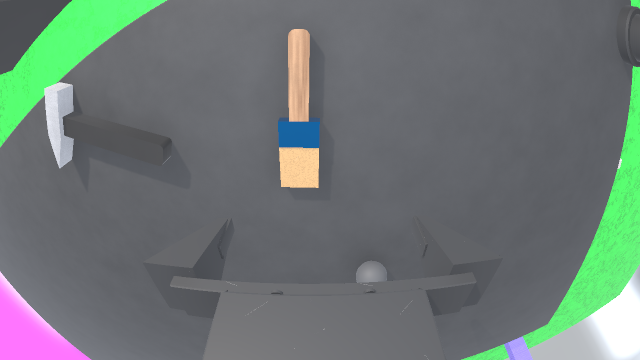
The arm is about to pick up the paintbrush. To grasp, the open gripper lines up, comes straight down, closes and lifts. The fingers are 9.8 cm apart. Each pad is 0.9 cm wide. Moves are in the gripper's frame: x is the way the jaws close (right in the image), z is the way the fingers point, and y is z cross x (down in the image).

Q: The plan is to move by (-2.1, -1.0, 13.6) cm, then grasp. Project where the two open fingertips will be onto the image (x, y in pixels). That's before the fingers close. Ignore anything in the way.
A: (248, 125) and (350, 122)

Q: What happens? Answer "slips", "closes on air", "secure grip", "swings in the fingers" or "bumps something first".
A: secure grip

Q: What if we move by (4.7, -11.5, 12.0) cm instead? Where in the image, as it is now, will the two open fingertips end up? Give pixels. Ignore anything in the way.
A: (316, 9) and (433, 16)

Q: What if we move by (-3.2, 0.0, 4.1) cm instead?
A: (205, 185) and (347, 183)

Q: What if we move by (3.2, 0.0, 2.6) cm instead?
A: (294, 197) and (446, 194)

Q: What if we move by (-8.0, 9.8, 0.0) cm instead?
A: (171, 308) and (283, 320)

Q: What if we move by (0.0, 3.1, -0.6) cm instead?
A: (241, 269) and (404, 267)

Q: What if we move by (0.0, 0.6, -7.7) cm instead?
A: (195, 359) and (452, 356)

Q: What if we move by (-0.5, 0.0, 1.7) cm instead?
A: (233, 206) and (396, 204)
